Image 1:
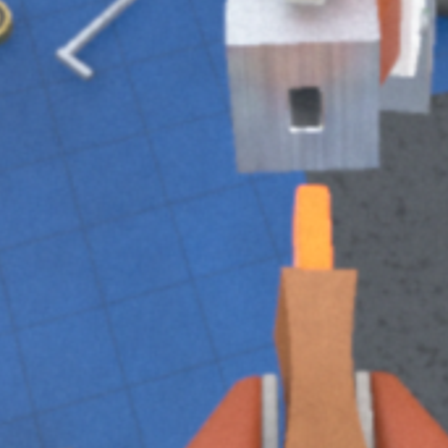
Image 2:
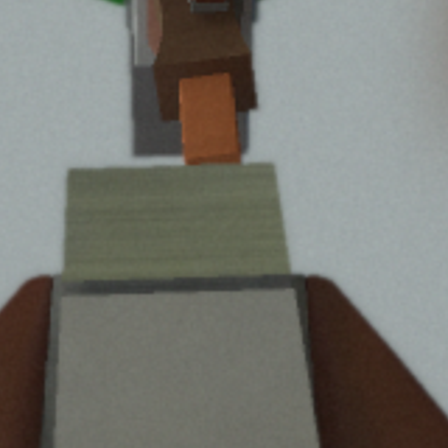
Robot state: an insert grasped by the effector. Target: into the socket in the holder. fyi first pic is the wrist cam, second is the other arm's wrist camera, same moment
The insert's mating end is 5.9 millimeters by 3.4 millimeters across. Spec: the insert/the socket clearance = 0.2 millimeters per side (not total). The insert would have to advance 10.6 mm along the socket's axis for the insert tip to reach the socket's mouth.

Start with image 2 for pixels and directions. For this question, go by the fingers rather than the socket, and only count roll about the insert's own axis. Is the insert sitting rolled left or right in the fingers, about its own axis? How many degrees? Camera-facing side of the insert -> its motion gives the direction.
Left, 7°
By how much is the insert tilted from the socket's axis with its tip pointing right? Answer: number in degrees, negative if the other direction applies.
0
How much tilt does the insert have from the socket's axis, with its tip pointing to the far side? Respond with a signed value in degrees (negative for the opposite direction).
0
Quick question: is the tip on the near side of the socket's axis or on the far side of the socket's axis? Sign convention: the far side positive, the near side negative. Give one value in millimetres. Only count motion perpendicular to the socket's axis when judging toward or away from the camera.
0.5
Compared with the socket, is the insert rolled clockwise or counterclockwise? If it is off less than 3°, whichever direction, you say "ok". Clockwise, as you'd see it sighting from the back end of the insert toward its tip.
Clockwise
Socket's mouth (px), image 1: (305, 109)
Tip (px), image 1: (310, 204)
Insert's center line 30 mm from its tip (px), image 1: (318, 429)
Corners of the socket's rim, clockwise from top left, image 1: (287, 88), (321, 87), (322, 129), (289, 130)
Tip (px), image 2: (214, 168)
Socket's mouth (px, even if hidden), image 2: (171, 234)
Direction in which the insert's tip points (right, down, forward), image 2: [0.04, 0.55, -0.83]
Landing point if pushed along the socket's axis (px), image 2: (220, 234)
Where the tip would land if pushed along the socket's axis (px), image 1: (308, 139)
